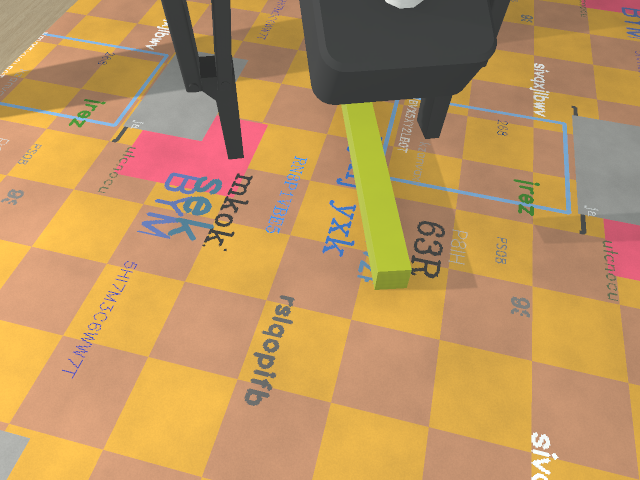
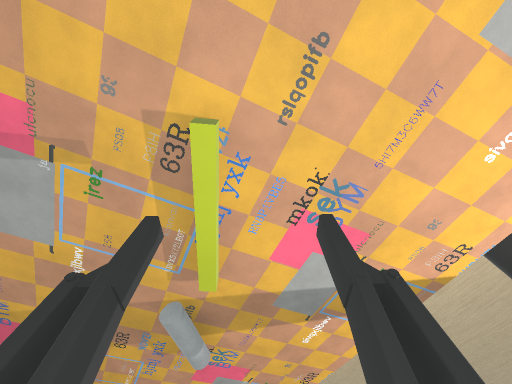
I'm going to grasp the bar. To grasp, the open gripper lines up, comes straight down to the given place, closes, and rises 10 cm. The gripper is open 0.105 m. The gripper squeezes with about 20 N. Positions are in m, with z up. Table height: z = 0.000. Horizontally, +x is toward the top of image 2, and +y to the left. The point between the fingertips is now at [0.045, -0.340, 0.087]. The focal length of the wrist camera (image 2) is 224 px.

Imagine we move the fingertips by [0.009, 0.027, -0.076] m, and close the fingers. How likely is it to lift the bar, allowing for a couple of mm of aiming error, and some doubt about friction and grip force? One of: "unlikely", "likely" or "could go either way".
could go either way

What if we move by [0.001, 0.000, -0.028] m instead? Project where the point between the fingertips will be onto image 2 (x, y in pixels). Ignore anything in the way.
[241, 201]

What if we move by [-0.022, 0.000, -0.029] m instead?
[242, 226]

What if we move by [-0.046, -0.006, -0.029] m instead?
[250, 246]

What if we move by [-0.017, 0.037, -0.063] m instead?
[205, 199]

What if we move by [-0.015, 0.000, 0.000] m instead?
[240, 243]

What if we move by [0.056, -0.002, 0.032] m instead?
[235, 167]

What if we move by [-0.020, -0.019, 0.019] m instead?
[268, 269]
